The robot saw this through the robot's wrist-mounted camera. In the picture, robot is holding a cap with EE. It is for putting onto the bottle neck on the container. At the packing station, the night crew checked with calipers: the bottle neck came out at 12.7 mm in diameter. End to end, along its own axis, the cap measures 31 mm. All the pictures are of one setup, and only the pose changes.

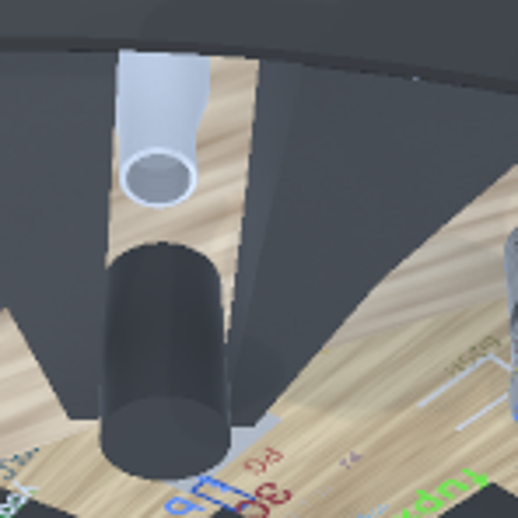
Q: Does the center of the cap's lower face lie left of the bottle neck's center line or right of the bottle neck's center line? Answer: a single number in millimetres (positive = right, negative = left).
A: 0.0
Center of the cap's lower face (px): (161, 284)
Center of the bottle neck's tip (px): (158, 179)
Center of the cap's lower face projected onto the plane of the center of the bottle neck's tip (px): (158, 179)

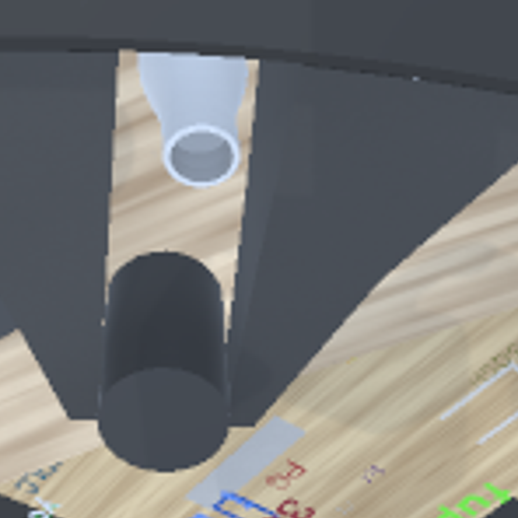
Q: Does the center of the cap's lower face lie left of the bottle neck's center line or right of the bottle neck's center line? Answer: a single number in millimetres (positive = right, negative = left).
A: -7.2
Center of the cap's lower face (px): (164, 299)
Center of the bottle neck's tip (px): (201, 157)
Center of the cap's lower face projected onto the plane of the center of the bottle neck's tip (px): (160, 187)

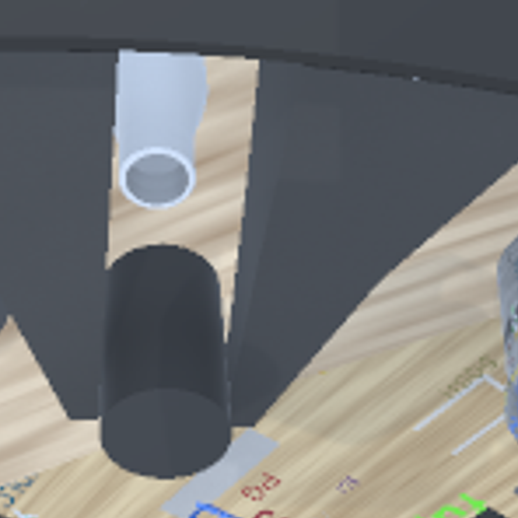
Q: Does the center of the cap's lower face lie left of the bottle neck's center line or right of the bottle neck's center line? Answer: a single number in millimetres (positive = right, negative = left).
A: 0.0
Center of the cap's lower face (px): (161, 288)
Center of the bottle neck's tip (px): (157, 179)
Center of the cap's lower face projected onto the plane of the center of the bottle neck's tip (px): (157, 179)

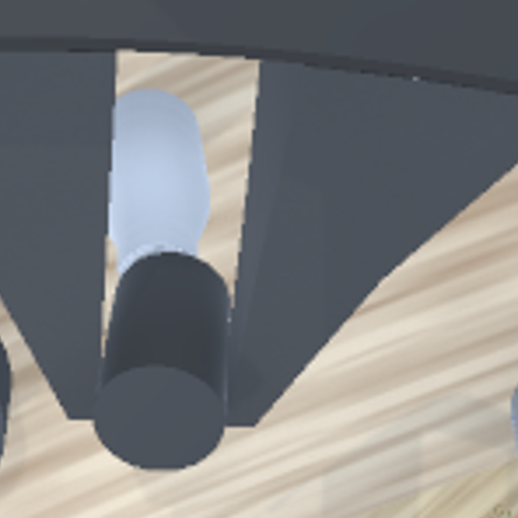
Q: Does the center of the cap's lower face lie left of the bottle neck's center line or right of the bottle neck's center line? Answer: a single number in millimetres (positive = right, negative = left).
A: 1.7
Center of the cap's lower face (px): (172, 300)
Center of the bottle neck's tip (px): (159, 280)
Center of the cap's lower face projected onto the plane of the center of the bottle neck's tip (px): (170, 281)

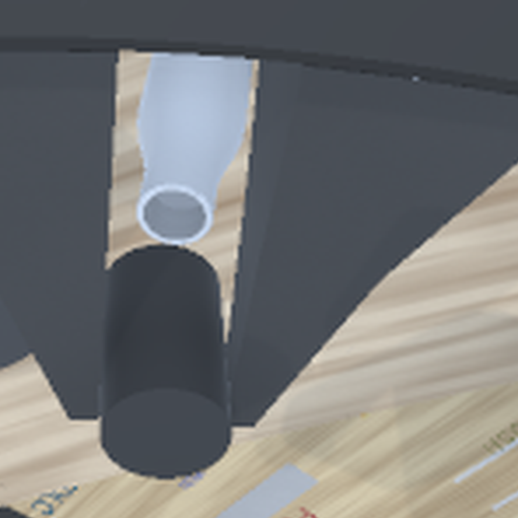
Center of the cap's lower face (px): (161, 288)
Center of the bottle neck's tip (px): (174, 215)
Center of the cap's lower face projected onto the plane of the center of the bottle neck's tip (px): (178, 192)
